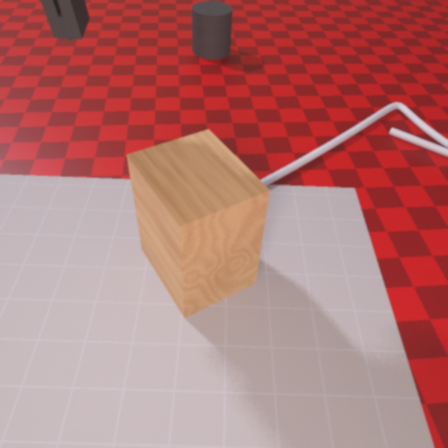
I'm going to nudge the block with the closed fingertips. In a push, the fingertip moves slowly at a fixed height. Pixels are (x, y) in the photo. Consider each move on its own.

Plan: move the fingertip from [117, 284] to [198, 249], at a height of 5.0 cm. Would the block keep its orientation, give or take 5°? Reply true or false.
false

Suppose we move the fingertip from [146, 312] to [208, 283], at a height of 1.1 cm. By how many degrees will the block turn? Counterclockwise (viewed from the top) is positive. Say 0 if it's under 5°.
39
